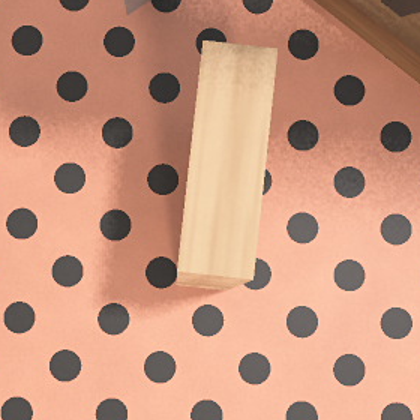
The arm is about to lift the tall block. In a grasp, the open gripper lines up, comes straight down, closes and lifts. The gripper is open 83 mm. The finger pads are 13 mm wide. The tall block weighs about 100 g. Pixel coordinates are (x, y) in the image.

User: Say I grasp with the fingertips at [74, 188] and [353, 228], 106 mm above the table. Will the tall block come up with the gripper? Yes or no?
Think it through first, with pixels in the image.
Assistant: Way in: clear.
The fingers overlap it by 20 mm from their tips.
Width at the pads: 21 mm
Once gripped, the pads press on it head-on.
Weight: about 100 g
Center of mass: [217, 190], 12 mm horizontally from the middle of where it's gripped
The pads can hold that.
Answer: Yes
